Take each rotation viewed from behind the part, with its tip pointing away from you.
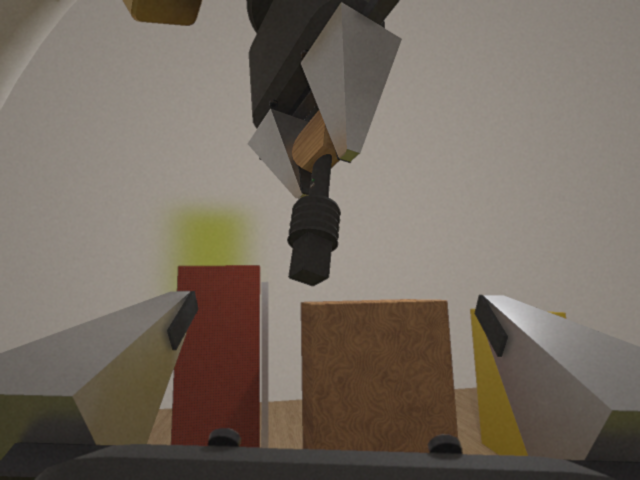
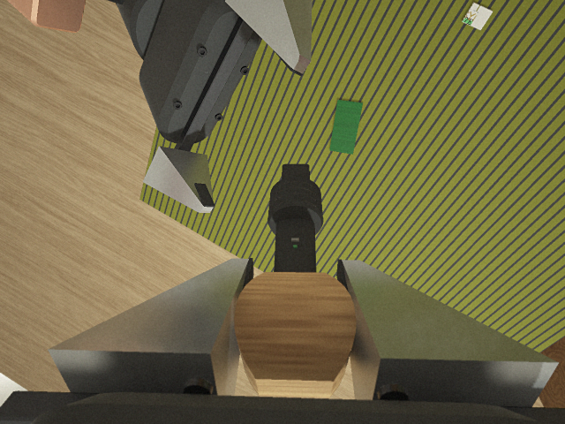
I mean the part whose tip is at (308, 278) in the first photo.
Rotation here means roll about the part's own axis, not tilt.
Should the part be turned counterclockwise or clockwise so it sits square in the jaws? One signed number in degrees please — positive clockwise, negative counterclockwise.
0

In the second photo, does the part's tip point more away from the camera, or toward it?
away
